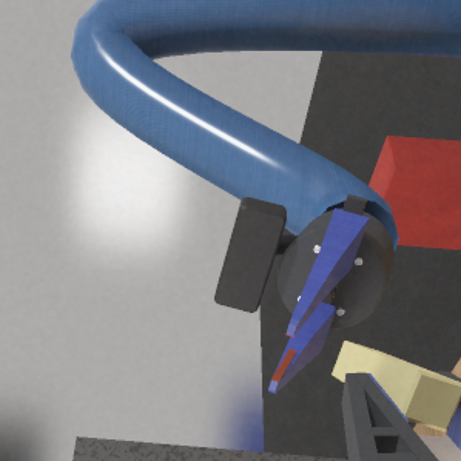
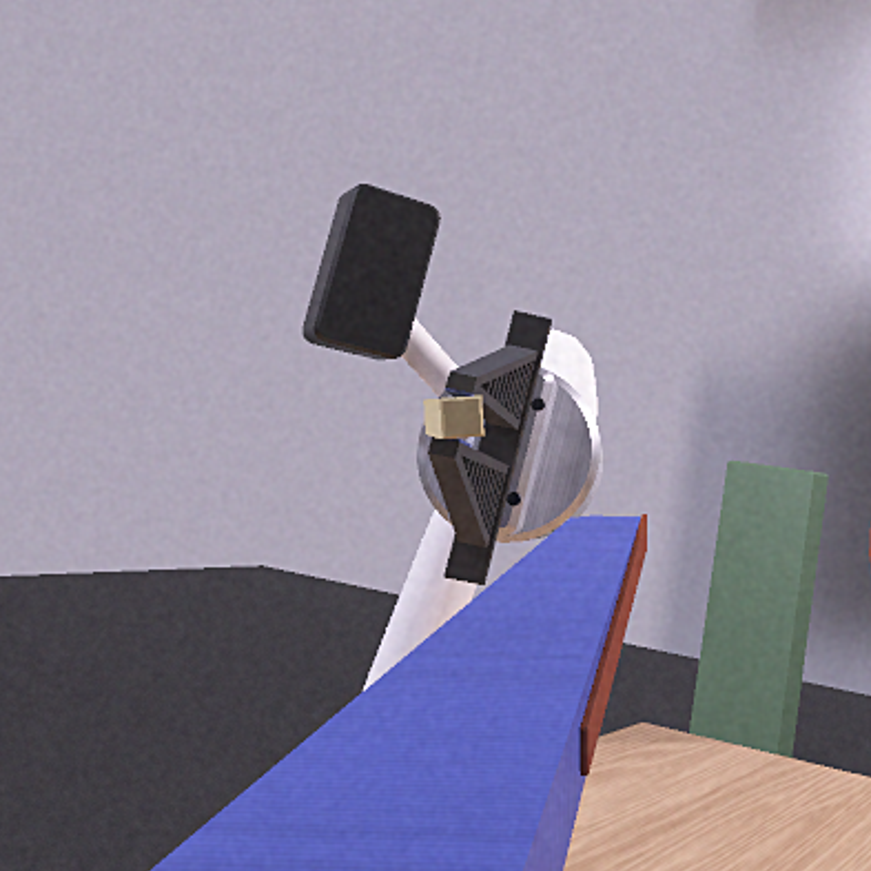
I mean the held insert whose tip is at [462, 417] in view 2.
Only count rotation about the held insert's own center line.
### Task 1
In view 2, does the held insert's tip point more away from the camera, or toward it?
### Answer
toward
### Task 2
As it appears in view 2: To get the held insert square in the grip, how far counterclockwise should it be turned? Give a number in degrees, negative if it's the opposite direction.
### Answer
-18
